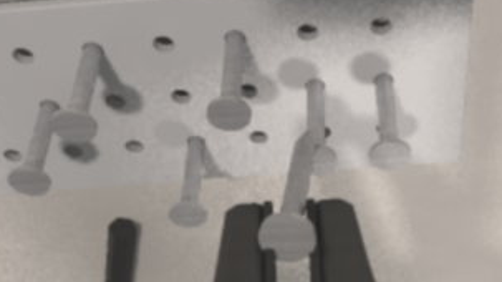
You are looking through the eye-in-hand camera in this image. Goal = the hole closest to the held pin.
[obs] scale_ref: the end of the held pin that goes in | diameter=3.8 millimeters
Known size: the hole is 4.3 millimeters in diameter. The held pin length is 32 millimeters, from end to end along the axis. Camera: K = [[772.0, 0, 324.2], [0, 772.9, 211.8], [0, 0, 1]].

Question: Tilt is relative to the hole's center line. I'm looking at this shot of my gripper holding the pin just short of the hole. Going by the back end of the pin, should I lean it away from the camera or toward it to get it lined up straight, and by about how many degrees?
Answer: Away from the camera, 18°

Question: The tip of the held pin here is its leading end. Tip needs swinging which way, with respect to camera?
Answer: Toward the camera.
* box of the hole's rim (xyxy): [296, 23, 318, 40]

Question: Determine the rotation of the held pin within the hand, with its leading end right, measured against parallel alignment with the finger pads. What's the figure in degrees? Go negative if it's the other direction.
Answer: 8
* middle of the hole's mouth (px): [307, 32]
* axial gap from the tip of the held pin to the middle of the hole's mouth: 26.8 mm
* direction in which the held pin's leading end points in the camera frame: [0.07, -0.57, 0.82]
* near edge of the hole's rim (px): [307, 23]
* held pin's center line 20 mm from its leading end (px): [296, 192]

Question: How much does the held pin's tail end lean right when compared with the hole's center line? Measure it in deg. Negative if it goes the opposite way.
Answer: -5
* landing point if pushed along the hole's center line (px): [307, 32]
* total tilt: 19 deg
